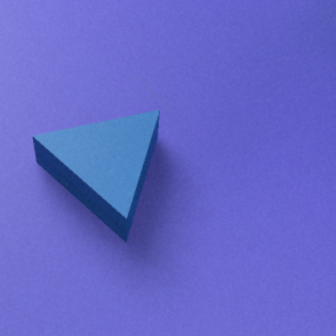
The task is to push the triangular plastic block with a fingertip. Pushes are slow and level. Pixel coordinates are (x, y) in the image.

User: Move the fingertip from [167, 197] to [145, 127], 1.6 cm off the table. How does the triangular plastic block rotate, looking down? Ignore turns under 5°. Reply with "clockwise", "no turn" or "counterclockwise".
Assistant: counterclockwise
